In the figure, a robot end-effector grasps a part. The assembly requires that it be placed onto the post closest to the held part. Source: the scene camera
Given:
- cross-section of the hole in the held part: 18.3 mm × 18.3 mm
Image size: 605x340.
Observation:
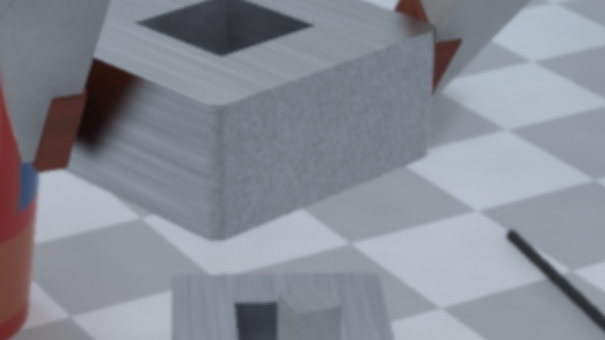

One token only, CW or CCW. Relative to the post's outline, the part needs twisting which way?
CW

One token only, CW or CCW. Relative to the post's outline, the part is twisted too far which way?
CCW

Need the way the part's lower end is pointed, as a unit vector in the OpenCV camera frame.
[0.00, 0.83, 0.55]

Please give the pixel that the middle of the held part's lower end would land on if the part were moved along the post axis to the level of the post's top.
[223, 269]

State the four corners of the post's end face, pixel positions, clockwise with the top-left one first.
[278, 292], [322, 284], [341, 305], [297, 314]

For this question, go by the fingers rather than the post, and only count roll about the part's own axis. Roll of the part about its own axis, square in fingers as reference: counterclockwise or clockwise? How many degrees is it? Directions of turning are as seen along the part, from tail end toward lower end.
Counterclockwise, 21°

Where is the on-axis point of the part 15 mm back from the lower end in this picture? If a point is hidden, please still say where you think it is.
[224, 55]

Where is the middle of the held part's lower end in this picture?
[223, 152]

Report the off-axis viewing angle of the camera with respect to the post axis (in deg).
62°

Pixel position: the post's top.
[309, 299]

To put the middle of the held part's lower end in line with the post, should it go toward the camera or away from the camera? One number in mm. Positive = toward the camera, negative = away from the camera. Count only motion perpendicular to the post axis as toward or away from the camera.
9

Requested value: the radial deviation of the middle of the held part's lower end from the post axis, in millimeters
16 mm
